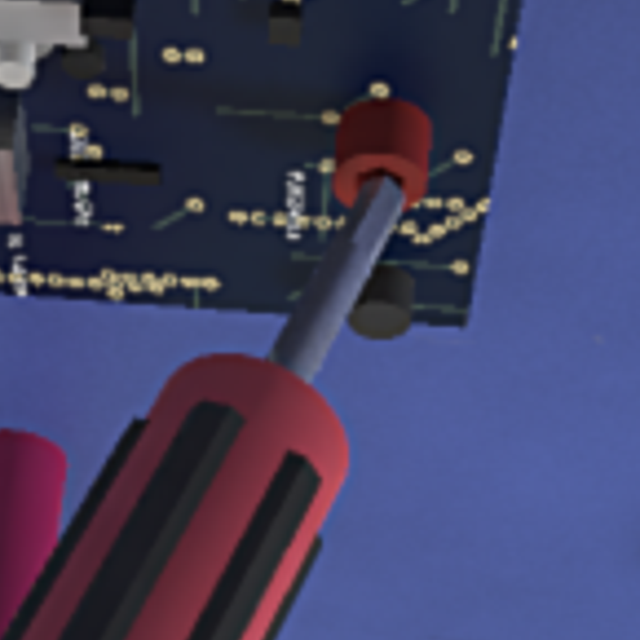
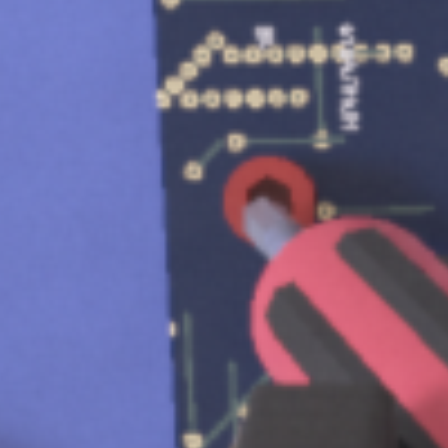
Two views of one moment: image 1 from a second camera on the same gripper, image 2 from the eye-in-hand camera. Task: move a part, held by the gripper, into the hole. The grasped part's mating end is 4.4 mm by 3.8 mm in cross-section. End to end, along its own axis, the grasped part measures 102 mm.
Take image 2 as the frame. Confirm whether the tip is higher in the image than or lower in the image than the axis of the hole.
Lower
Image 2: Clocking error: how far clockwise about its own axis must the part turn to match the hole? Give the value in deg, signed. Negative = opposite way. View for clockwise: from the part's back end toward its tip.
-1.1
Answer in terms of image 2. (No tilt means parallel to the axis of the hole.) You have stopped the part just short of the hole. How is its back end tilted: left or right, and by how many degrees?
Right, 16.4°
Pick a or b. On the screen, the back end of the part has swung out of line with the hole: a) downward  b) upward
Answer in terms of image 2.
a
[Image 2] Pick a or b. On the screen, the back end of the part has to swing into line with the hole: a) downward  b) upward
b
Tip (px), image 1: (384, 194)
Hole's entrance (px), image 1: (379, 184)
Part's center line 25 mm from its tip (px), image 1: (289, 368)
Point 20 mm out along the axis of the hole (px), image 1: (363, 369)
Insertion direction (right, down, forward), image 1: [0.10, -0.92, 0.37]
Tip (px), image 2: (262, 218)
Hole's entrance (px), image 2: (269, 201)
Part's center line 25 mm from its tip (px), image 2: (326, 287)
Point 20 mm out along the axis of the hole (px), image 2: (252, 202)
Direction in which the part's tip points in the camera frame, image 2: [-0.38, -0.34, 0.86]
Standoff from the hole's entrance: 2.3 mm
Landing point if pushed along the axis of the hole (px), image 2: (264, 217)
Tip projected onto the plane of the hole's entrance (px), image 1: (385, 174)
